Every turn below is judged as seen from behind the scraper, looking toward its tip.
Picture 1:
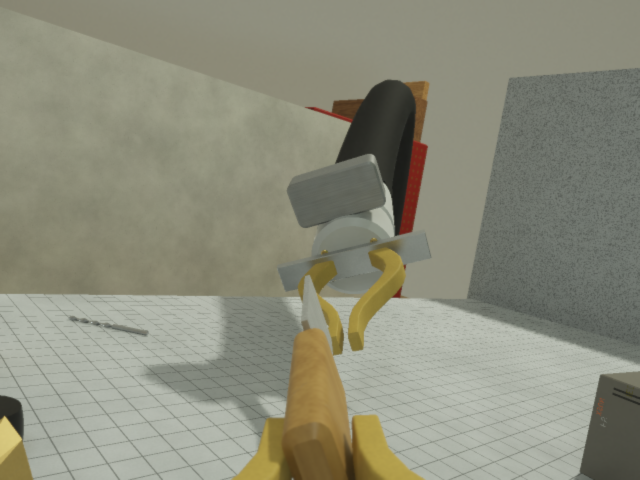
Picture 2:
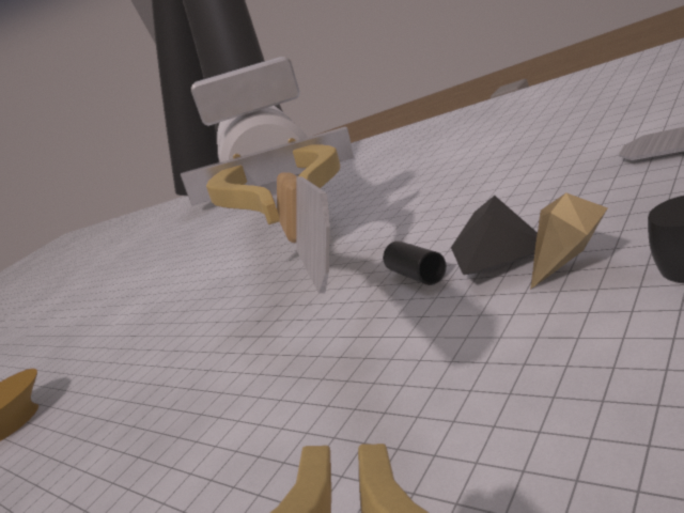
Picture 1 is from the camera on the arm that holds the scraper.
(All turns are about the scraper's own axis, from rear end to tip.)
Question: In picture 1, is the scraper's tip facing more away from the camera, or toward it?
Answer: away

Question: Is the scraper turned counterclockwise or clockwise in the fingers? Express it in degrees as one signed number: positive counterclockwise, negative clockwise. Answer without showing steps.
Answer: 17
